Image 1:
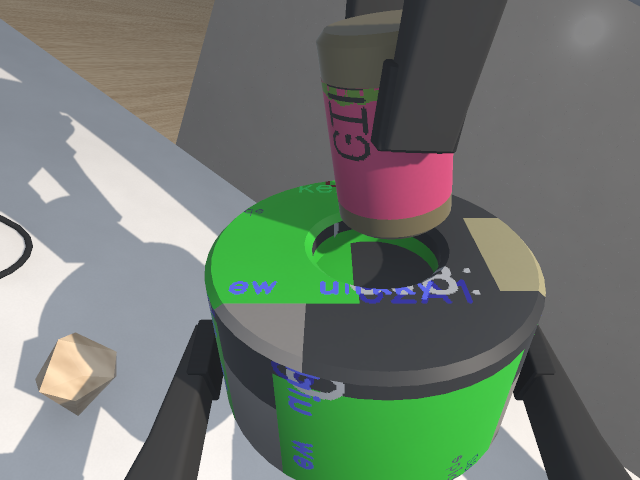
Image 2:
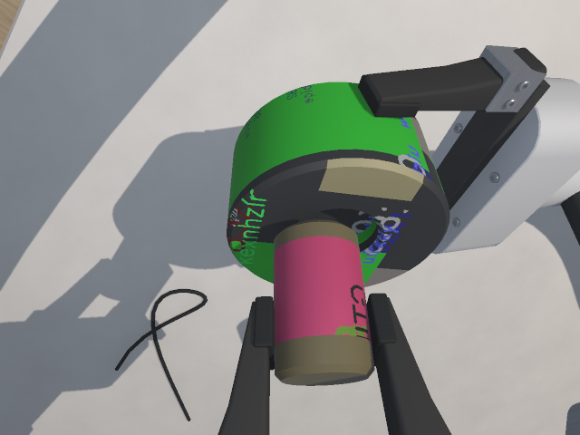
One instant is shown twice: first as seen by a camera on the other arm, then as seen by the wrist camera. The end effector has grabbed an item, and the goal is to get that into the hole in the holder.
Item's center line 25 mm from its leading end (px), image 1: (390, 129)
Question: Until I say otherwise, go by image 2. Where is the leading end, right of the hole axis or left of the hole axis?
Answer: Left
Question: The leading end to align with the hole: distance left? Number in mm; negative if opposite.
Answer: -7.5
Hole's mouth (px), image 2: (334, 239)
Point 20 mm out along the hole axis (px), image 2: (340, 284)
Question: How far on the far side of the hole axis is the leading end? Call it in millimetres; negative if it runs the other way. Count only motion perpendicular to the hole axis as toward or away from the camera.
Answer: -8.9
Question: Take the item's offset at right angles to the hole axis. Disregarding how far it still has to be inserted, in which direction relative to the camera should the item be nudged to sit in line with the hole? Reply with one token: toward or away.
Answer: away
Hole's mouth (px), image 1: (376, 243)
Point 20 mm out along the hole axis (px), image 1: (380, 176)
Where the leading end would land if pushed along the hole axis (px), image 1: (393, 224)
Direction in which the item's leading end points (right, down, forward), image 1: [0.13, 0.81, 0.57]
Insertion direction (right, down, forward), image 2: [-0.04, -0.79, 0.61]
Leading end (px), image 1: (394, 211)
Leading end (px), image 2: (315, 237)
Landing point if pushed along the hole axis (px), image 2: (314, 228)
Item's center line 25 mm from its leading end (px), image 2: (319, 301)
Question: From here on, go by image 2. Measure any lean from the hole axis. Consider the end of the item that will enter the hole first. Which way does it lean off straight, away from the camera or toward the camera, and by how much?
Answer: Toward the camera, 8°
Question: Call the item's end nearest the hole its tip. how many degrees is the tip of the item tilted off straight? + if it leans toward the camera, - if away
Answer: +8°
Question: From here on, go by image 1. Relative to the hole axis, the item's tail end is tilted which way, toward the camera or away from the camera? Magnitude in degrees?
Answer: 3 deg toward
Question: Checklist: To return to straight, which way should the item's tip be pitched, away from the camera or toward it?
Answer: The tip should be pitched 3° toward the camera.
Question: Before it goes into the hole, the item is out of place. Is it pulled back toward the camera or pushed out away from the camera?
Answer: Pushed out
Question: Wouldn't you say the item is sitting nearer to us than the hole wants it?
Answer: No
